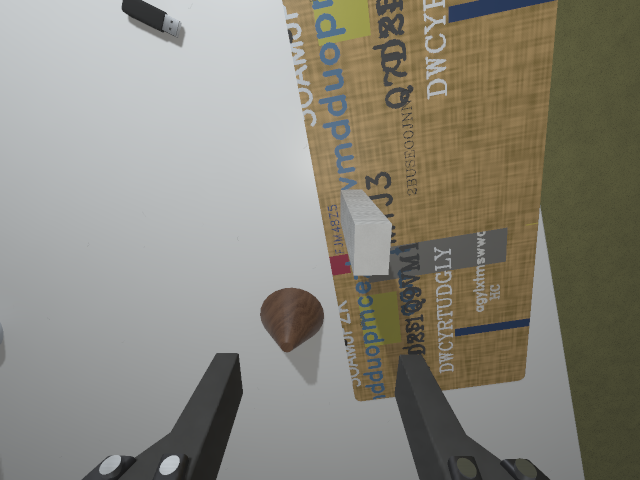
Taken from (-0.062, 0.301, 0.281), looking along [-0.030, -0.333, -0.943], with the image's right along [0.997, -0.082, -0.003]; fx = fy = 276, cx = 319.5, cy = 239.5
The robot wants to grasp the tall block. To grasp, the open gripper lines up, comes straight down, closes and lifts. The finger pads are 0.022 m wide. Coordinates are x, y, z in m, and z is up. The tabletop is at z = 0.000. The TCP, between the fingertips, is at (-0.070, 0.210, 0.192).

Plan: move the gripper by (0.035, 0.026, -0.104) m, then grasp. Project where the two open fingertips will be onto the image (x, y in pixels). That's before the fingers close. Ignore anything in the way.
(320, 232) and (408, 232)

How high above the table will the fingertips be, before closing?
0.087 m

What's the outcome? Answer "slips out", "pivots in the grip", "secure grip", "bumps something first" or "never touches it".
secure grip

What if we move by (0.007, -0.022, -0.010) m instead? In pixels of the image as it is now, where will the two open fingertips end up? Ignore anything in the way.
(269, 392) and (405, 393)

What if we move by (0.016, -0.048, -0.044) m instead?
(298, 376) and (402, 377)

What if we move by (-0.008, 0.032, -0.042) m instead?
(237, 263) and (361, 264)

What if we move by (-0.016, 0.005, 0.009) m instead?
(191, 383) and (361, 384)

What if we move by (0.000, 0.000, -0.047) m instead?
(263, 309) and (375, 310)

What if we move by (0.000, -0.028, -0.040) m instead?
(268, 357) and (378, 358)

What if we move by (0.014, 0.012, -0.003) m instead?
(271, 345) and (429, 346)
